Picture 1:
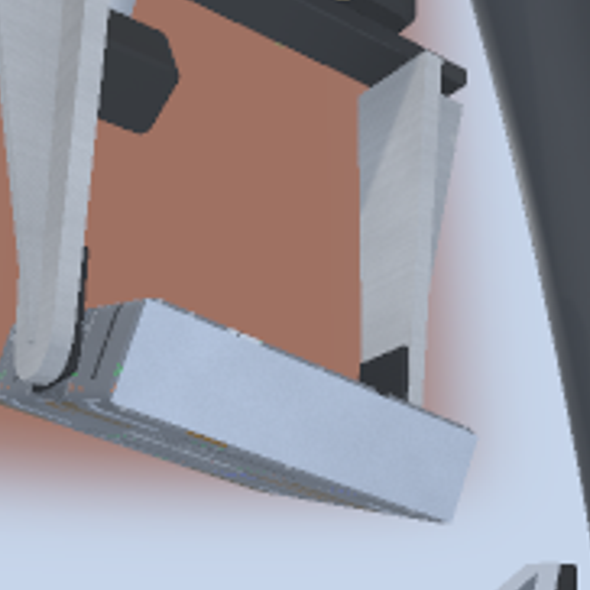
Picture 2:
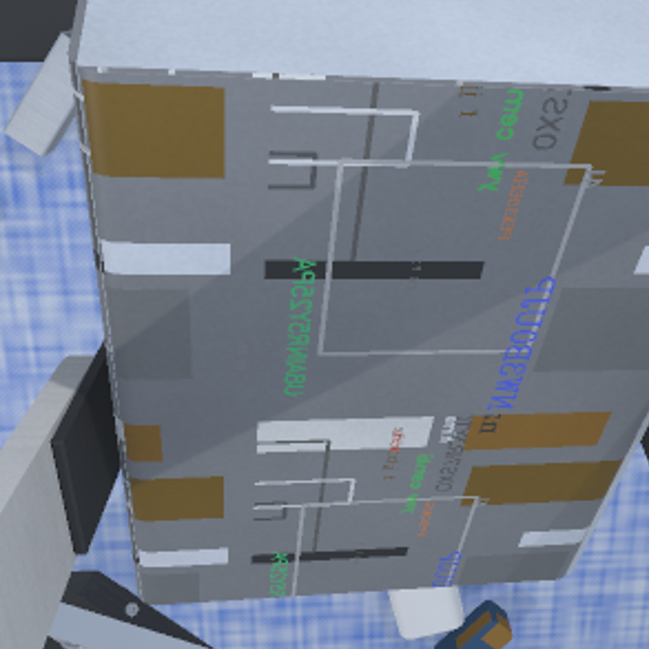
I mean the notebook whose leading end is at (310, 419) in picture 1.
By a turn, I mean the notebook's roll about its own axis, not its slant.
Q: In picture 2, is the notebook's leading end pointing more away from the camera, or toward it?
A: away
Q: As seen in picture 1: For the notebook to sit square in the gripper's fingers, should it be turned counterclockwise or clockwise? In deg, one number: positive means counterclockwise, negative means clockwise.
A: 8
